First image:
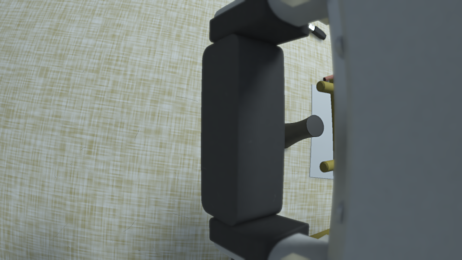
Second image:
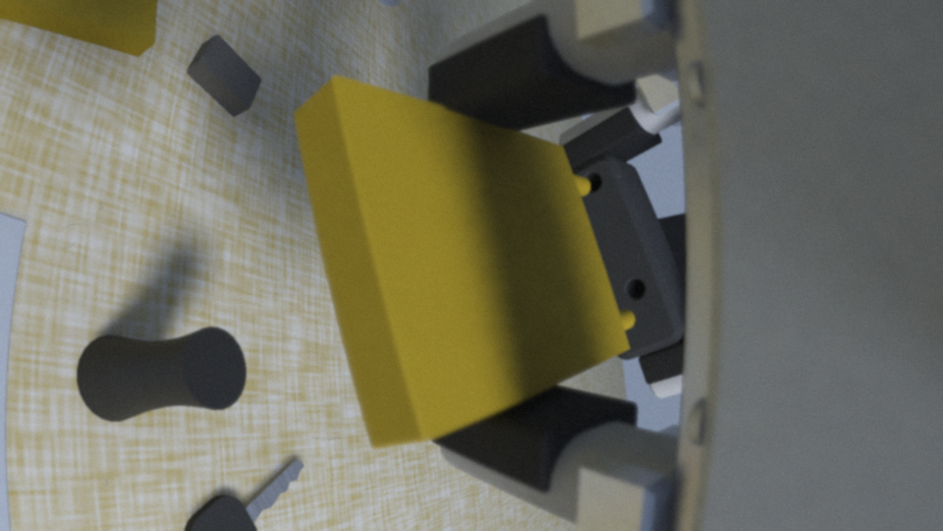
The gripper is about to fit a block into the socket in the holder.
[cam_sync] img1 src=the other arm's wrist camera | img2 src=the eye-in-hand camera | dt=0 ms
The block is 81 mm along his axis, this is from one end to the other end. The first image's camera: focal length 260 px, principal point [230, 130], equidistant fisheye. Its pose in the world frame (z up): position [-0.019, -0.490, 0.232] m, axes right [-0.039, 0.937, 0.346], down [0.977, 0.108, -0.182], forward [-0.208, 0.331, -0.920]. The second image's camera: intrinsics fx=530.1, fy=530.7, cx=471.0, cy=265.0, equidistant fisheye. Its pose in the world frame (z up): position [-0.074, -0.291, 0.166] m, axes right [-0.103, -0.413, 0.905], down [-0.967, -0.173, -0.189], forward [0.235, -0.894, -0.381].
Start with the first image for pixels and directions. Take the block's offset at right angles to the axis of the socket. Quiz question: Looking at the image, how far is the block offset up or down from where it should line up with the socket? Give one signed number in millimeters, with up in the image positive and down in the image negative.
+7.5 mm
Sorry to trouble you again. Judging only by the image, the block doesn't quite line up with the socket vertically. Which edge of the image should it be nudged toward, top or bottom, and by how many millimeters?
Bottom, 7.5 mm
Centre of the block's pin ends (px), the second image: [604, 251]
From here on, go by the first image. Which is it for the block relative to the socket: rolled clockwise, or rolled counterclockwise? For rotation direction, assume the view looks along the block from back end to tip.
Clockwise
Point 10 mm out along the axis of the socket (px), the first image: [289, 145]
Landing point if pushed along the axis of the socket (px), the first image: [280, 125]
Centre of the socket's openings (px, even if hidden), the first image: [271, 146]
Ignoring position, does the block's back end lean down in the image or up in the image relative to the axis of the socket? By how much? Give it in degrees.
Up, 0.2 degrees
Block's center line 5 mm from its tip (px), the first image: [328, 126]
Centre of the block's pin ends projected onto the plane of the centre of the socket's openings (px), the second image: [637, 251]
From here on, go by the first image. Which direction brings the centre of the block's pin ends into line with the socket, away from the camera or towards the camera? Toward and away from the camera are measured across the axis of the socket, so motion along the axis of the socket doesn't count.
Away
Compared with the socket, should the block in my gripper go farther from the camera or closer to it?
It should go farther from the camera.
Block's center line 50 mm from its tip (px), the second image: [489, 253]
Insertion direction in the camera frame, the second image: [0.59, -0.02, 0.81]
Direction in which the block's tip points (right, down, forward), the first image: [-0.82, 0.00, -0.57]
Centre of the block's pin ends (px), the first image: [322, 126]
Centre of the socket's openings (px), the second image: [613, 234]
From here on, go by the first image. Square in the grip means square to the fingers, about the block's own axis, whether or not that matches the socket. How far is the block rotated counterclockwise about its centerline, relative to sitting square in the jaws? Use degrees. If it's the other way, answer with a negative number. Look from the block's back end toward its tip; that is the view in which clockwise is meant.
19.5
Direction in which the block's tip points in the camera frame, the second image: [0.60, -0.03, 0.80]
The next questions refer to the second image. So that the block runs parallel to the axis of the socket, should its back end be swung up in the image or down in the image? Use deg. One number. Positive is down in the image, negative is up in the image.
-0.4
